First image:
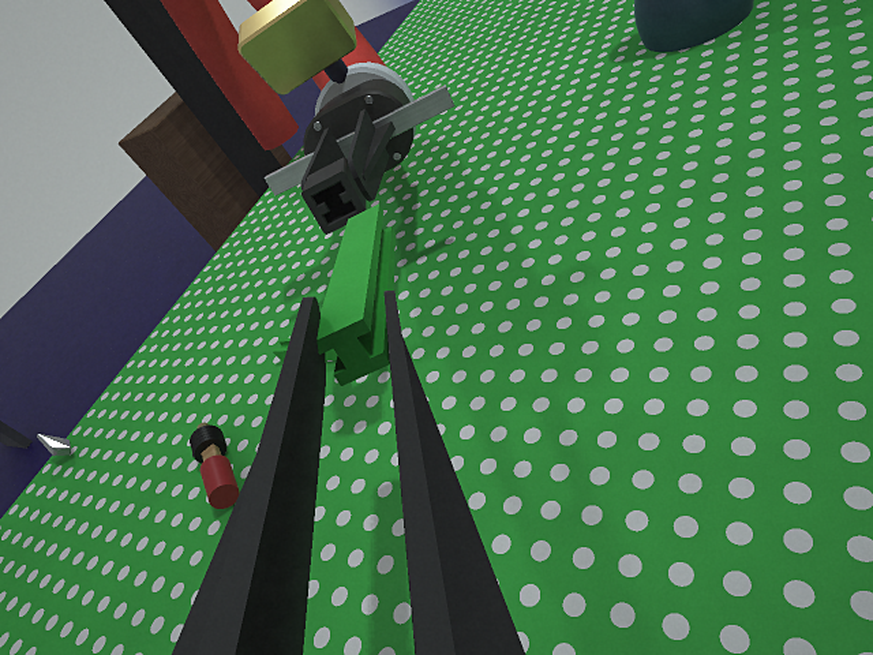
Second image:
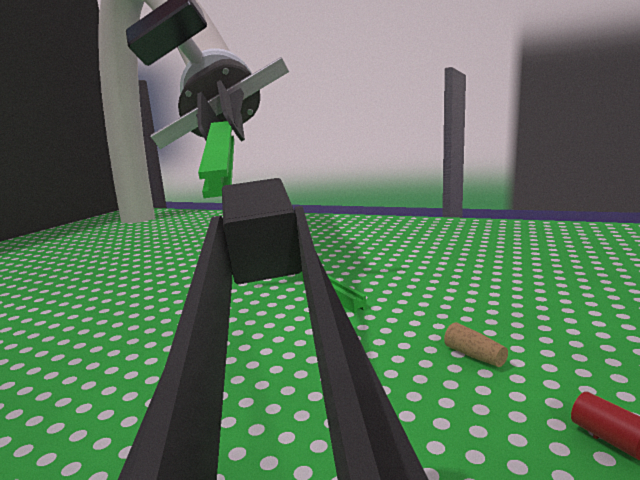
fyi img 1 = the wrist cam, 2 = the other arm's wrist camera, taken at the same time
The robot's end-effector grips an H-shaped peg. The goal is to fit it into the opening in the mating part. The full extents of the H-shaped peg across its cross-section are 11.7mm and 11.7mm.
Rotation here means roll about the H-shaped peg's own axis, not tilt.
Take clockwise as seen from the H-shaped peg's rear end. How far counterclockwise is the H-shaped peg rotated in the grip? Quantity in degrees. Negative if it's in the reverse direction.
23.7
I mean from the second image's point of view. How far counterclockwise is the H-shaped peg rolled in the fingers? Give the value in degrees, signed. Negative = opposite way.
-23.7
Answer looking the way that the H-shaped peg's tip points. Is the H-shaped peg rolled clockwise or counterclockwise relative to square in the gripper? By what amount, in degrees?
counterclockwise, 23.7°
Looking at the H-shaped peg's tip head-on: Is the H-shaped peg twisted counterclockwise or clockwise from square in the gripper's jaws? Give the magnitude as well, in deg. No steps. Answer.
clockwise, 23.7°
